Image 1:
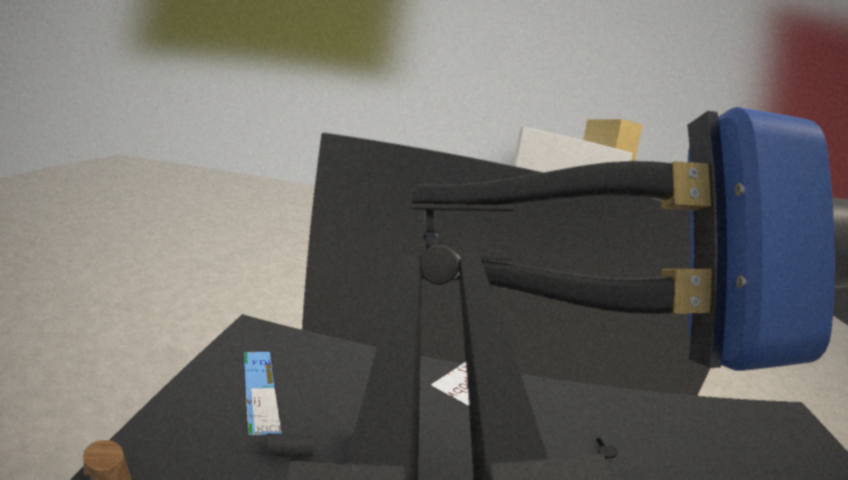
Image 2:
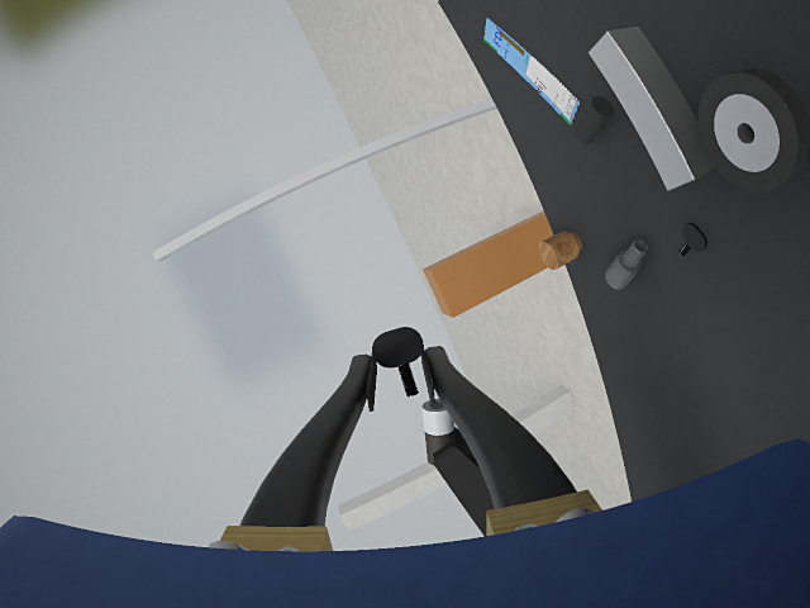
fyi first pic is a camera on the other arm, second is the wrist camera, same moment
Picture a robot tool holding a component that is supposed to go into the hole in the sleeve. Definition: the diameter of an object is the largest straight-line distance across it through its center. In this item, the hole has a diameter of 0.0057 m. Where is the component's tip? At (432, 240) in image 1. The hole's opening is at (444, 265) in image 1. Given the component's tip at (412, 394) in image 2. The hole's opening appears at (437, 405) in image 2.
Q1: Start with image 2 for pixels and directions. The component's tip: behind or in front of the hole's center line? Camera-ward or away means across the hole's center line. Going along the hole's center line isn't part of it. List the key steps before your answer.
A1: Leading end at (412, 394), hole at (437, 405)
Gap along the axis ≈ 3.4 mm
Pushed straight in, it lands at (413, 402)
Its miss has a component of 4.6 px away from the viewer
Scale that way ≈ 1.12 px/mm
Offset = 4.6 / 1.12 = 4.1 mm
=> Behind
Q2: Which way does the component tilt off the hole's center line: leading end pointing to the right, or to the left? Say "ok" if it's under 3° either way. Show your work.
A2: Leading end at (412, 394)
20 mm back along its center line: (396, 344)
If it were straight, that would be at (407, 344)
The difference has a component of 10.6 px to the left
At about 2.74 px/mm, that's 10.6 / 2.74 = 3.9 mm
Its tail end leans asin(3.9 / 20) = 11° that way, so its leading end points to the right
=> Right
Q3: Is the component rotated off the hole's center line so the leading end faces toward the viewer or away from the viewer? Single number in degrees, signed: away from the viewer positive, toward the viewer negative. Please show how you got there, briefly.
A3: Leading end at (412, 394)
20 mm back along its center line: (396, 344)
If it were straight, that would be at (407, 344)
The difference has a component of 2.8 px away from the viewer
At about 0.78 px/mm, that's 2.8 / 0.78 = 3.6 mm
Its tail end leans asin(3.6 / 20) = 10° that way, so its leading end points toward the viewer
=> -10
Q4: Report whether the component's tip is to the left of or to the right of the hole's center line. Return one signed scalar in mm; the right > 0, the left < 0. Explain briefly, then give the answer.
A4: Leading end at (412, 394), hole at (437, 405)
Gap along the axis ≈ 3.4 mm
Pushed straight in, it lands at (413, 402)
Its miss has a component of 23.7 px to the left
Scale that way ≈ 2.69 px/mm
Offset = 23.7 / 2.69 = 8.8 mm
=> -8.8
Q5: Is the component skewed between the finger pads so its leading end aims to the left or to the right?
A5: Right
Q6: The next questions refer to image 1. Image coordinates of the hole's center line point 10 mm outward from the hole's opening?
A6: (445, 265)
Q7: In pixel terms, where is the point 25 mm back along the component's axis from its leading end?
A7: (427, 231)
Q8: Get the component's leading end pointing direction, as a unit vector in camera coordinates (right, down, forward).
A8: [0.07, 0.14, -0.99]
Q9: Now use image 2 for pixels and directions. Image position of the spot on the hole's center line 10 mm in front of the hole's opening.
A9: (435, 380)
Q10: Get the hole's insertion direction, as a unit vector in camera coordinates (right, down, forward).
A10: [0.11, 0.98, 0.18]
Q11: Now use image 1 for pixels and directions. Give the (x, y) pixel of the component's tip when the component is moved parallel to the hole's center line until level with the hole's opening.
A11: (432, 239)
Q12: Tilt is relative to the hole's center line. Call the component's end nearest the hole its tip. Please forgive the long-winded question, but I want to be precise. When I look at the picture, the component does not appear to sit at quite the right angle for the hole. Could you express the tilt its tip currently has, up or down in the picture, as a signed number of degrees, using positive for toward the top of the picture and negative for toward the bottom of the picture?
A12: -11°
